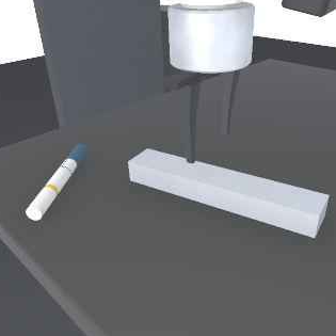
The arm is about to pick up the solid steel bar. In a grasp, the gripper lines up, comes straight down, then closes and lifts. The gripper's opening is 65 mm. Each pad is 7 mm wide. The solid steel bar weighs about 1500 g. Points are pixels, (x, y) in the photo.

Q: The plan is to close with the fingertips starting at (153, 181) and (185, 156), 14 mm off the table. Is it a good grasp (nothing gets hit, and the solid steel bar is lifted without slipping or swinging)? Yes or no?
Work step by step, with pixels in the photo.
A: Way in: clear.
The fingers overlap it by 10 mm from their tips.
Width at the pads: 36 mm
Once gripped, the pads press on it head-on.
Weight: about 1500 g
Center of mass: (219, 187), 64 mm horizontally from the middle of where it's gripped
That's more twist than the pads can resist.
Answer: No
